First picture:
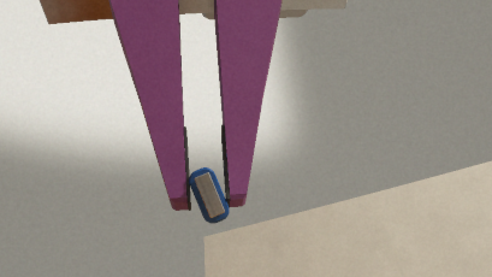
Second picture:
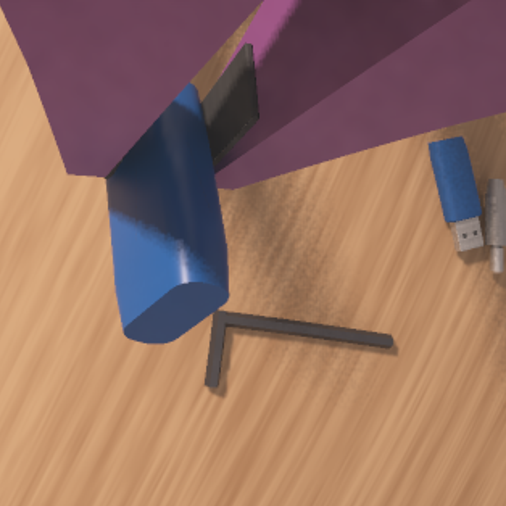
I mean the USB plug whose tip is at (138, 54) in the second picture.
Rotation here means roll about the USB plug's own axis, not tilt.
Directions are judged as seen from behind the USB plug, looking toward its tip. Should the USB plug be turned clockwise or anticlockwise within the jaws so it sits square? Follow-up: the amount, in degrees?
19° anticlockwise
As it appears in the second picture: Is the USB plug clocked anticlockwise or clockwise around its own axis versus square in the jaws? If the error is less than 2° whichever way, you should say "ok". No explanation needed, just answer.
clockwise
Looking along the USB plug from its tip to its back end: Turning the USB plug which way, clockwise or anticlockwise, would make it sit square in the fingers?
clockwise
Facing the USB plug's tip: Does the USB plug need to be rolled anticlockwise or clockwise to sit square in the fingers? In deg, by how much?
19° clockwise
